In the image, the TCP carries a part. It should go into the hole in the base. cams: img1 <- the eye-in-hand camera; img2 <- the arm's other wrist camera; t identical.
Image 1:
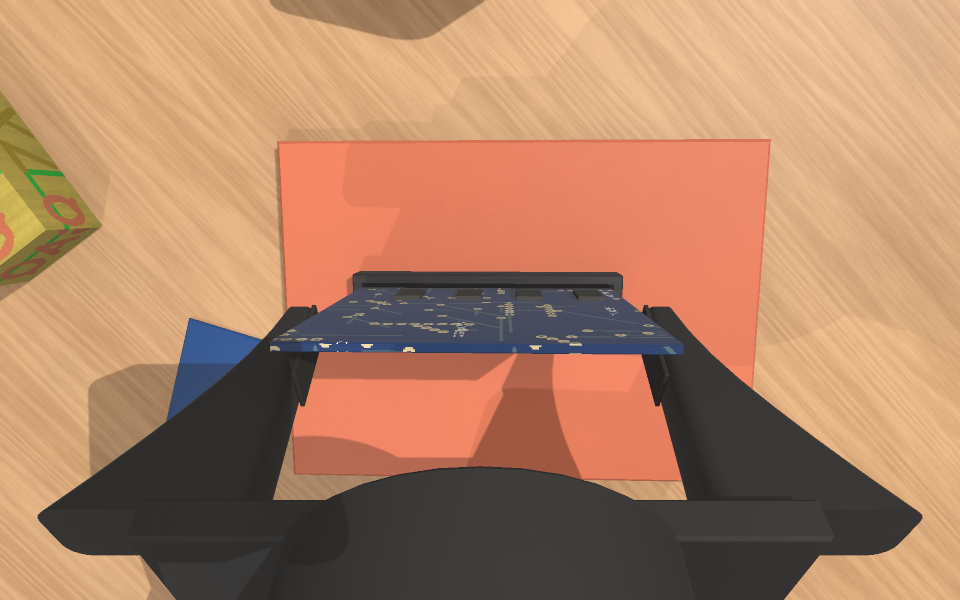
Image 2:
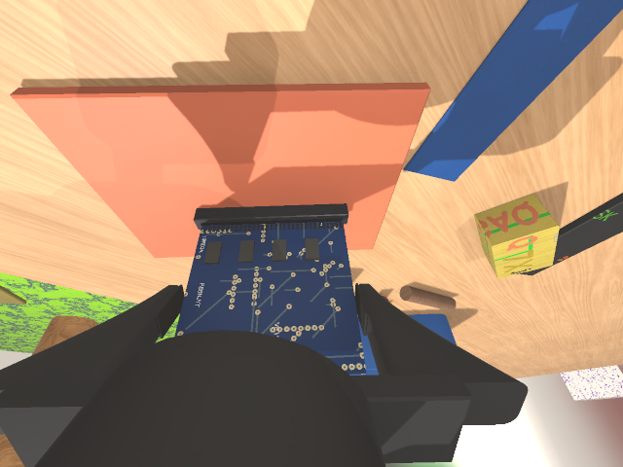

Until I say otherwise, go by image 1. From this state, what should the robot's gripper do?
It's lined up and straight, so slide it straight in.
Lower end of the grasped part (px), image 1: [485, 291]
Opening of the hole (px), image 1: [486, 289]
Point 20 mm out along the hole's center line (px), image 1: [483, 300]
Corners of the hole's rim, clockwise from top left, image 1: [361, 282], [613, 284], [613, 295], [361, 293]
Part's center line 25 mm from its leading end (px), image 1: [482, 307]
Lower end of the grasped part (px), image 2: [273, 224]
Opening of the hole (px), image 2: [272, 222]
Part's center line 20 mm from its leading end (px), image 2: [271, 261]
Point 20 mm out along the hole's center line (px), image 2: [271, 259]
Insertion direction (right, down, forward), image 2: [-0.06, -0.81, 0.59]
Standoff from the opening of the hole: 1.4 mm
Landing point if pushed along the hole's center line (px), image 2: [273, 222]
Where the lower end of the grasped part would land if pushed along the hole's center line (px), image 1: [485, 290]
